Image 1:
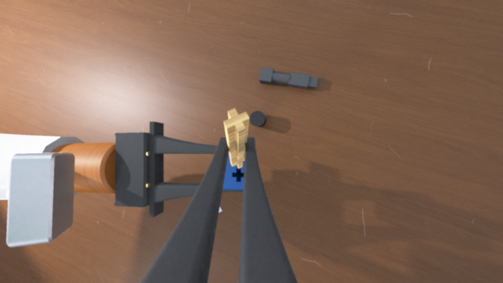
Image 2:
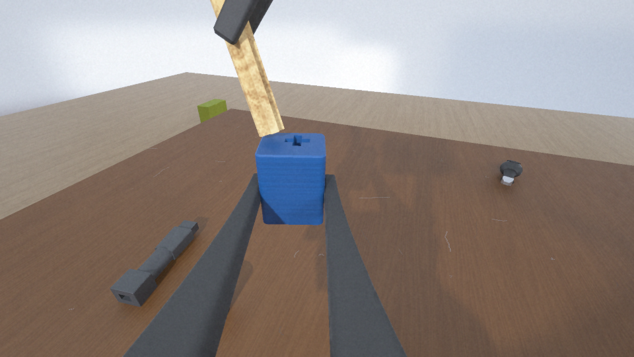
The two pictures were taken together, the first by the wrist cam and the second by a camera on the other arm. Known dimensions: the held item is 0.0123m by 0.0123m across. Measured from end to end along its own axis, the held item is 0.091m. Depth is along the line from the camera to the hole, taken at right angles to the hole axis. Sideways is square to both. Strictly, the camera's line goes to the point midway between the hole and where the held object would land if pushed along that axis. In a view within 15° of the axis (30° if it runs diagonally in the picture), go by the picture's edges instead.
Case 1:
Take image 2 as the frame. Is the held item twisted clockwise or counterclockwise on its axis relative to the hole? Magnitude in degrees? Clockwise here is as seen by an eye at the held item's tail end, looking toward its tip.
Counterclockwise, 28°
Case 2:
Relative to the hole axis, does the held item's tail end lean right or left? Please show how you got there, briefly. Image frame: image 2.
Tip at [272, 132]
30 mm back along its center line: [250, 70]
If it were straight, that would be at [267, 68]
The difference has a component of 18.3 px left
At about 2.26 px/mm, that's 18.3 / 2.26 = 8.1 mm
Its tail end leans asin(8.1 / 30) = 16° that way, so its tip points right
Answer: Left
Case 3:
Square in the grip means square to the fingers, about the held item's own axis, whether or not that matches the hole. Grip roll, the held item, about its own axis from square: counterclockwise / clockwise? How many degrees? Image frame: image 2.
Counterclockwise, 27°
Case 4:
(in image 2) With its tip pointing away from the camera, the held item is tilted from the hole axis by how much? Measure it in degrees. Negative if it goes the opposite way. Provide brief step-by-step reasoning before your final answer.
If it were straight, the held item would be seen about 67° from end-on
It's seen about 85° from end-on
Its tail end leans 85 - 67 = 18° away from the camera, so its tip points toward the camera
Answer: -18
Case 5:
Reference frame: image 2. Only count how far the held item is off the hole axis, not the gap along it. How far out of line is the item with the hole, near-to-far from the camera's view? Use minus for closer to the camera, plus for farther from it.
+1.6 mm
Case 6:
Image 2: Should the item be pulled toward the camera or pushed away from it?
pulled
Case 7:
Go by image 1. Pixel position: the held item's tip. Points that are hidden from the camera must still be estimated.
[237, 161]
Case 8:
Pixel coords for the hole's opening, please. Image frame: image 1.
[238, 175]
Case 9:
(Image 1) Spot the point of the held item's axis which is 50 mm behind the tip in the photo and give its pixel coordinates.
[237, 145]
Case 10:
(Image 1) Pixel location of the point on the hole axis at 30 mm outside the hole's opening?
[228, 180]
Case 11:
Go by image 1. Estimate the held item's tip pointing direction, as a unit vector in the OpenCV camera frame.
[-0.06, 0.32, 0.94]
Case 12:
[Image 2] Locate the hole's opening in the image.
[297, 140]
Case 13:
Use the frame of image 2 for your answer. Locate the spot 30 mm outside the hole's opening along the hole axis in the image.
[296, 78]
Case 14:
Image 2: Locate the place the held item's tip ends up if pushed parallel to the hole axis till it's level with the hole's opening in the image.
[272, 139]
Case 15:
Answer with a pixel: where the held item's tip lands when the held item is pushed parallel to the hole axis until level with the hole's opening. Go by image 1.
[238, 161]
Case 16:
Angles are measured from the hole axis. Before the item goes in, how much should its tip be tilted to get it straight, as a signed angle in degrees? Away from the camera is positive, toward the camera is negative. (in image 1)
-20°
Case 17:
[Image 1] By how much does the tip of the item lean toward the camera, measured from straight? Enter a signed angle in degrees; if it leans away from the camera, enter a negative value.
-20°
